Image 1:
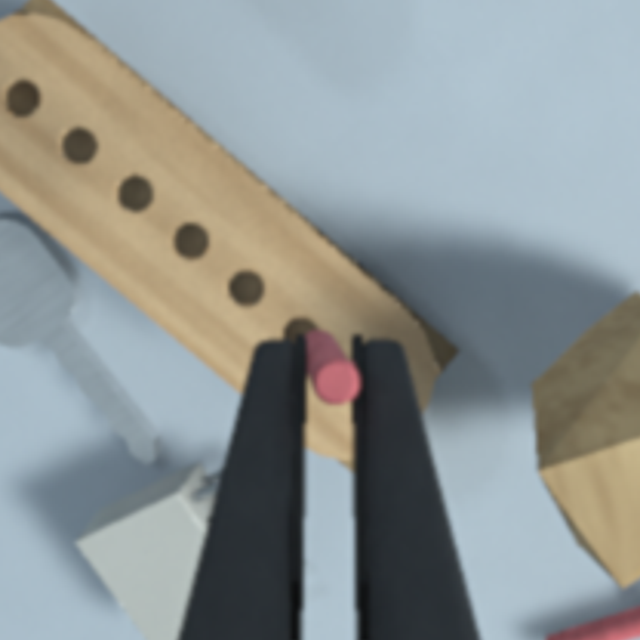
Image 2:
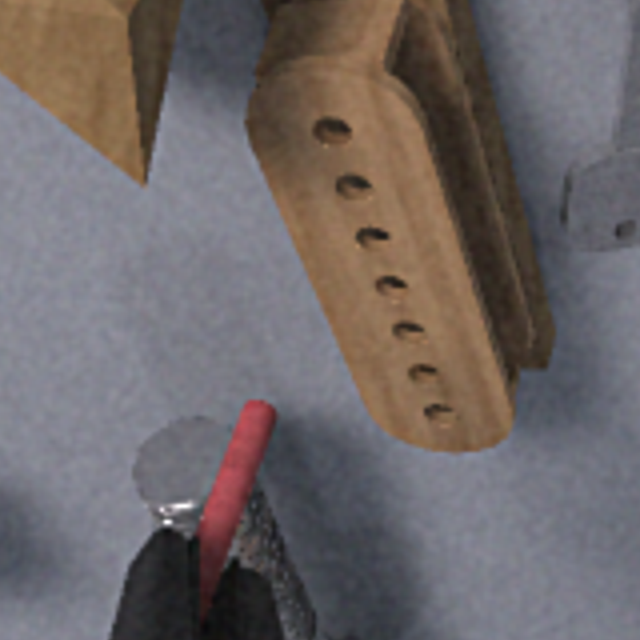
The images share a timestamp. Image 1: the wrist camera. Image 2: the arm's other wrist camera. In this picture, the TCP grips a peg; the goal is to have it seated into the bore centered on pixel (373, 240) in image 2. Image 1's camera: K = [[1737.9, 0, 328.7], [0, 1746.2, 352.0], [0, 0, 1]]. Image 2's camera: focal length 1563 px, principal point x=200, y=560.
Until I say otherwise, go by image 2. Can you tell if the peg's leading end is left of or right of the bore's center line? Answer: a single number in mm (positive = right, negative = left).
-7.9
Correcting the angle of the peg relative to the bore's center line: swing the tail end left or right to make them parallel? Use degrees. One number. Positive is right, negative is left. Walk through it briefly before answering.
Leading end at x=262, y=408
20 mm back along its center line: x=214, y=535
If it were straight, that would be at x=220, y=536
The difference has a component of 5.9 px left
At about 7.98 px/mm, that's 5.9 / 7.98 = 0.7 mm
Its tail end leans asin(0.7 / 20) = 2° that way, so its leading end points right
So: 2
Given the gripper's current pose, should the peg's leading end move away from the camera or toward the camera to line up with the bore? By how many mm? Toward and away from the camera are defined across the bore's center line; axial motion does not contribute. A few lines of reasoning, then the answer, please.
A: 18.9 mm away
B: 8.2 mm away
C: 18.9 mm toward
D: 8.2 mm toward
Leading end at x=262, y=408, bore at x=373, y=240
Gap along the axis ≈ 39.0 mm
Pushed straight in, it lands at x=332, y=188
Its miss has a component of 37.9 px toward the camera
Scale that way ≈ 4.62 px/mm
Offset = 37.9 / 4.62 = 8.2 mm
So: B
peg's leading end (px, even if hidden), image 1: x=318, y=348
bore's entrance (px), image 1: x=245, y=288
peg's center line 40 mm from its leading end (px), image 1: x=334, y=379
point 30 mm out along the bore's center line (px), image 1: x=238, y=305
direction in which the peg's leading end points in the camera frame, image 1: [-0.05, -0.08, 1.00]
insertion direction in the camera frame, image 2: [0.28, -0.85, 0.45]
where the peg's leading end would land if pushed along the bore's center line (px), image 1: x=315, y=319
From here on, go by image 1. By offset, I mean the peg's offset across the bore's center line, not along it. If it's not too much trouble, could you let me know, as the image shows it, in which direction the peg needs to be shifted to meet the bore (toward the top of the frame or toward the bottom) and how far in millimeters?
Toward the top of the frame, 4.7 mm
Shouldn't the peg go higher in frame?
Yes
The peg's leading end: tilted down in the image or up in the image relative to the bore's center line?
down
